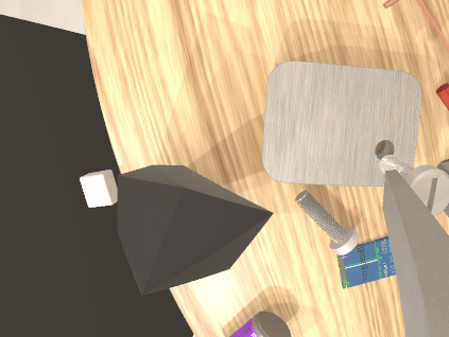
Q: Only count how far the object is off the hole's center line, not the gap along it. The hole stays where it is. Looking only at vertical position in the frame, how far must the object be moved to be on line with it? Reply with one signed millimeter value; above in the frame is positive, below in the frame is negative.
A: +3.6 mm

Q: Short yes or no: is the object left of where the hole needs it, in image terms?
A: Yes
